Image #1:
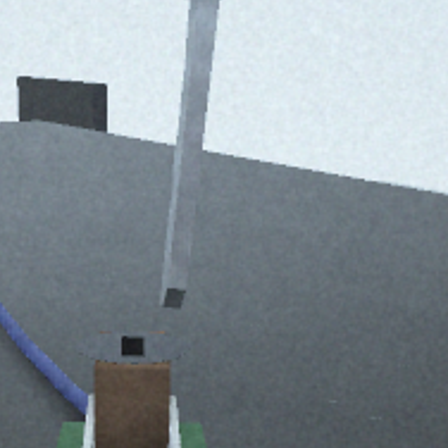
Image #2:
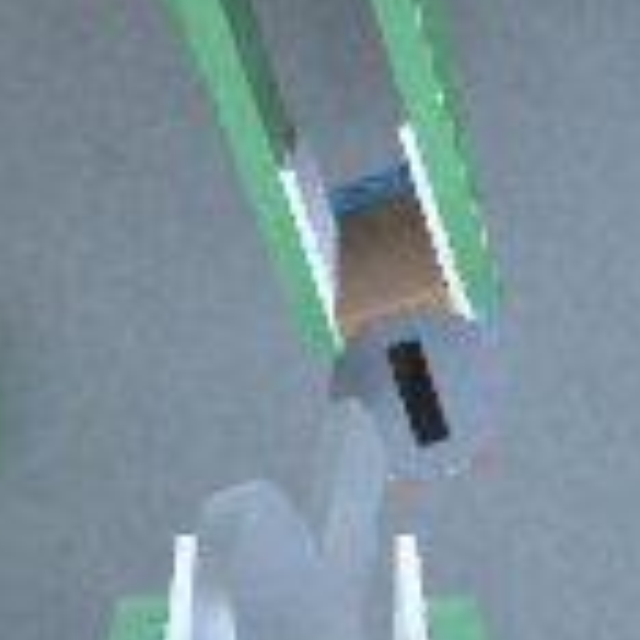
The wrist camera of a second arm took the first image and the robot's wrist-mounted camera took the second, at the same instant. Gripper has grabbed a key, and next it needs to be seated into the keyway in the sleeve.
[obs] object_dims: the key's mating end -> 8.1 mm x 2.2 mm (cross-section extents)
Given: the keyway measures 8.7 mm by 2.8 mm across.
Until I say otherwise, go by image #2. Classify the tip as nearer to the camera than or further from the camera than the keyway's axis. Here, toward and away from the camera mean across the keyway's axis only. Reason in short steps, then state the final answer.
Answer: Image #2: tip at (364,435), keyway at (418,393)
Image #1: tip at (170,305), keyway at (132,346)
Let g be the gap along the axis, d the offset away from image #2's camera, and s the offset to the right in image #2
s ≈ -4.3 mm
In image #2 it looks 2.7 mm out along the axis: 0.32 g + 0.95 d + 0.04 s = 2.7
In image #1 it looks 5.0 mm out along the axis: 0.96 g + 0.27 d + 0.07 s = 5.0
Solving: g = 5.2 mm, d = 1.3 mm
So: further

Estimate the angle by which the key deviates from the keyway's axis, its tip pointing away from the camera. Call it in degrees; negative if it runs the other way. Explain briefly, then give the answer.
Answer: Tip at (364,435)
30 mm back along its center line: (330,603)
If it were straight, that would be at (366,596)
The difference has a component of 6.1 px further from the camera
At about 14.44 px/mm, that's 6.1 / 14.44 = 0.4 mm
Its back end leans asin(0.4 / 30) = 1° that way, so its tip points nearer to the camera
So: -1

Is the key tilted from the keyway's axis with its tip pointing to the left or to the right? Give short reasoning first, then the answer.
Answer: Tip at (364,435)
30 mm back along its center line: (330,603)
If it were straight, that would be at (366,596)
The difference has a component of 36.8 px to the left
At about 15.68 px/mm, that's 36.8 / 15.68 = 2.3 mm
Its back end leans asin(2.3 / 30) = 4° that way, so its tip points to the right
So: right

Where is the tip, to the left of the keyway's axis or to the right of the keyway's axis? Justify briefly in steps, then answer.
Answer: Tip at (364,435), keyway at (418,393)
Gap along the axis ≈ 5.2 mm
Pushed straight in, it lands at (363,412)
Its miss has a component of 54.9 px to the left
Scale that way ≈ 12.75 px/mm
Offset = 54.9 / 12.75 = 4.3 mm
So: left

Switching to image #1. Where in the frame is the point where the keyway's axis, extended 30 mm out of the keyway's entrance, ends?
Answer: (136,83)

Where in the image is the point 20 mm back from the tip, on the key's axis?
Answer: (189,131)

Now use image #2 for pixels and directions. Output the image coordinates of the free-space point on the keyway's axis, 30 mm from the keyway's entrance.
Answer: (430,542)

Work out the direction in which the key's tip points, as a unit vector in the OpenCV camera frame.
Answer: [0.12, -0.47, 0.87]

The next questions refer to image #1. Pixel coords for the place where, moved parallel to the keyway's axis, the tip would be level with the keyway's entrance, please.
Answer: (169,346)

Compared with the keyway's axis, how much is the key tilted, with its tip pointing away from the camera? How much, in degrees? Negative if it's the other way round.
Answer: 0
